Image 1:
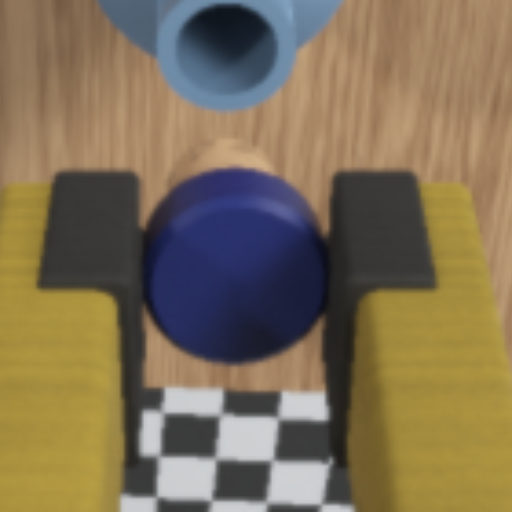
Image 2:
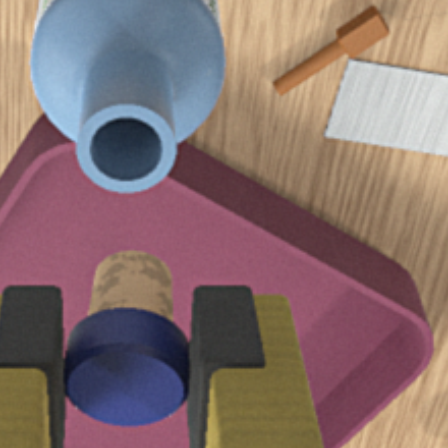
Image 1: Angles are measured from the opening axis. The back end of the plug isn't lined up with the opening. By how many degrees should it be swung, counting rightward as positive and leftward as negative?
-2.9°
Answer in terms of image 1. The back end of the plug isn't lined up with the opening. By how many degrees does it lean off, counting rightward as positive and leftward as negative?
+2.9°
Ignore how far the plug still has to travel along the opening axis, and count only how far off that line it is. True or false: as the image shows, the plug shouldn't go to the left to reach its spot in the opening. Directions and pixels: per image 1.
True
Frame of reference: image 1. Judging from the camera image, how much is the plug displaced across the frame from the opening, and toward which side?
1.6 mm toward the left
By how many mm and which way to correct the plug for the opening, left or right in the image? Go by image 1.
1.6 mm right
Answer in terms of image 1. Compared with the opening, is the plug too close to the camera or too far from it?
Too close
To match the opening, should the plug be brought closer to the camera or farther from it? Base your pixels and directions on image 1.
Farther
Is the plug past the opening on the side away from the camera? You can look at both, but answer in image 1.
No
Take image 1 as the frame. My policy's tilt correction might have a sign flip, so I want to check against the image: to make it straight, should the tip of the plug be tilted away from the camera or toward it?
The tip should be tilted toward the camera.
